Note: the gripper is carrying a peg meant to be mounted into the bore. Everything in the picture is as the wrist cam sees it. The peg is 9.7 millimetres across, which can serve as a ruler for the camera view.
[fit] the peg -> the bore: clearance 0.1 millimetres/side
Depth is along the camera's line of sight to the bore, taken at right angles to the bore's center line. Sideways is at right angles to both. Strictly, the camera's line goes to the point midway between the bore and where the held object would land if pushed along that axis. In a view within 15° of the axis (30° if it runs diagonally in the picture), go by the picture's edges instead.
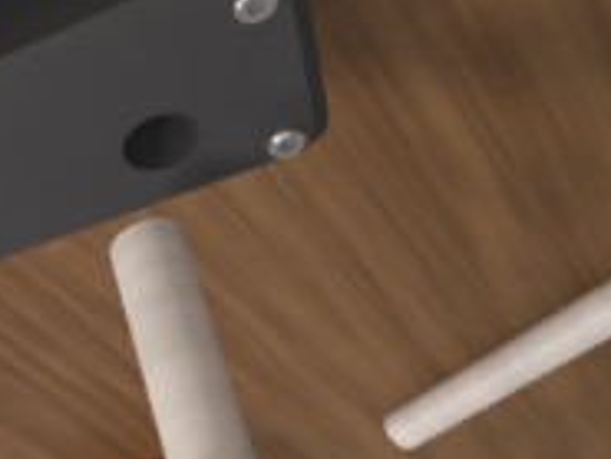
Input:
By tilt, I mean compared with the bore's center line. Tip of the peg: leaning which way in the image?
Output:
Left
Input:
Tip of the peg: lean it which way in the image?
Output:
Right
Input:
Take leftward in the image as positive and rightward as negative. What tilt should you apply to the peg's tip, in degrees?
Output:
-5°
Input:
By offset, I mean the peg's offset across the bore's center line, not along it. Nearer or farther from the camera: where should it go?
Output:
nearer
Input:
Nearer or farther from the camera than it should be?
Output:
farther
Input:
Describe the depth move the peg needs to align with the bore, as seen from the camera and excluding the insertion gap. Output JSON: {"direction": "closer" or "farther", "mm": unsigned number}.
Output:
{"direction": "closer", "mm": 6.3}
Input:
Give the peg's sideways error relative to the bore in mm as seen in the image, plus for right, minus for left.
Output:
-4.0 mm
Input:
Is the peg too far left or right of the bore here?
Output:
left
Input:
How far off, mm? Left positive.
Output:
4.0 mm
